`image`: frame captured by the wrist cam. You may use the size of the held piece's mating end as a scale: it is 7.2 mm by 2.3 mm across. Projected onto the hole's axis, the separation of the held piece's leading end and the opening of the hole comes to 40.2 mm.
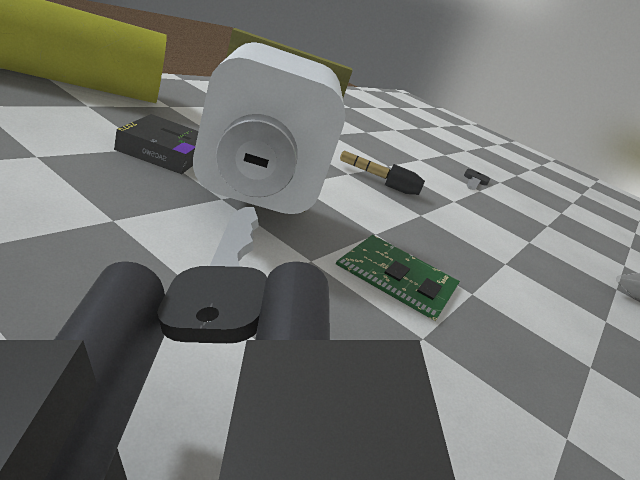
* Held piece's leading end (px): [249, 211]
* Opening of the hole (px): [256, 160]
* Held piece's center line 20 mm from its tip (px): [233, 255]
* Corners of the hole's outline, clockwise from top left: [245, 152], [269, 159], [266, 168], [243, 160]
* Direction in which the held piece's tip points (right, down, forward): [0.05, -0.53, 0.85]
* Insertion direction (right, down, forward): [-0.01, -0.48, 0.88]
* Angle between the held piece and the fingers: 4 degrees
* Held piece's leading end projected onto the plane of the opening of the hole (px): [265, 158]
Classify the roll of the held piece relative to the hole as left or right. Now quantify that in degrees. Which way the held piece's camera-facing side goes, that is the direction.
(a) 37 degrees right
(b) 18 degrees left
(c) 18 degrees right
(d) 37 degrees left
b
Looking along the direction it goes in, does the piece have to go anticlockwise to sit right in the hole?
No
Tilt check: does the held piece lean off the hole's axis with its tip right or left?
Right
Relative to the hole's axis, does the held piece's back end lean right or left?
Left
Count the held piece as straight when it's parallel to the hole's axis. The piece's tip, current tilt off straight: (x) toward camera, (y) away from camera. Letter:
x
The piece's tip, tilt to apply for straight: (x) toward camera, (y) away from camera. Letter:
y
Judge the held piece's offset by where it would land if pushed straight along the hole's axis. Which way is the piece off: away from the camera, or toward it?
toward
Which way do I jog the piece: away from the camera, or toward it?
away
